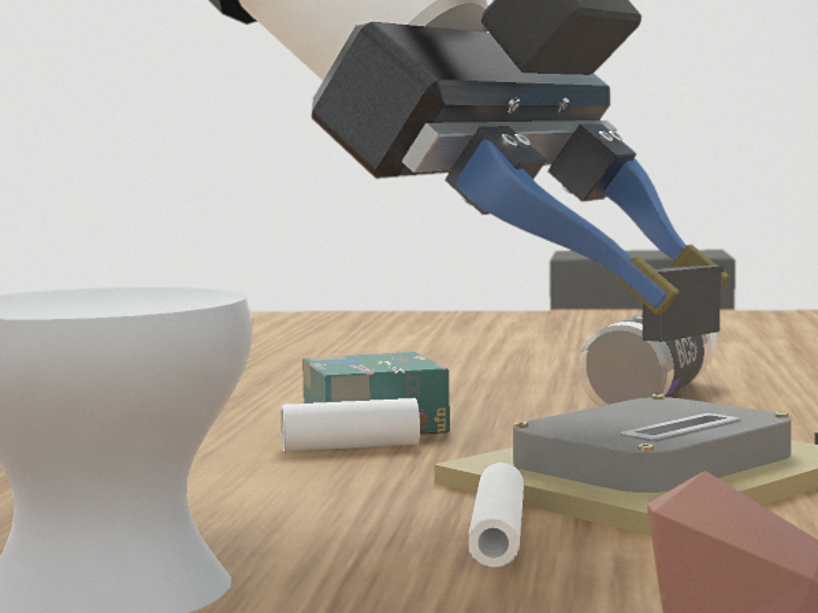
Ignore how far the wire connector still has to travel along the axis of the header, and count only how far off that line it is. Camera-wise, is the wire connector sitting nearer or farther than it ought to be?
nearer

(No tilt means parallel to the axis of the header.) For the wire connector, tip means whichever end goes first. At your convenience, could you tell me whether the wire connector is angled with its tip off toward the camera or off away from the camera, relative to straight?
Toward

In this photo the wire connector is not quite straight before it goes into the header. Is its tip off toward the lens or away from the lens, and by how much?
Toward the lens, 2°
